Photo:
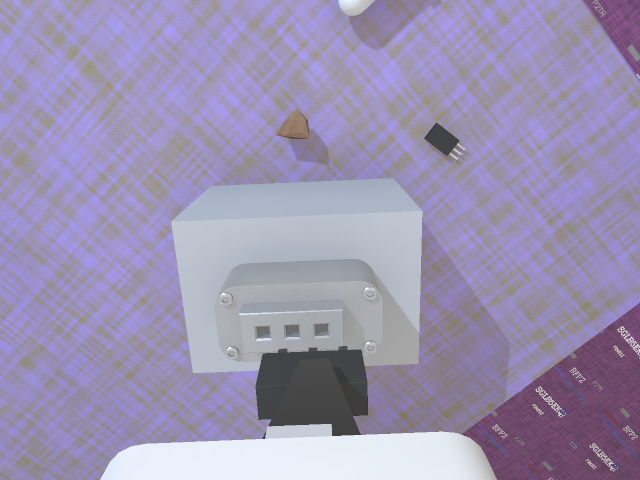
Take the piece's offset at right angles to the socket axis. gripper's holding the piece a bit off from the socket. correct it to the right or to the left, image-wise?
to the left
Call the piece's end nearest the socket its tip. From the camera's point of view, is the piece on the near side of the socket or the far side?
The far side.
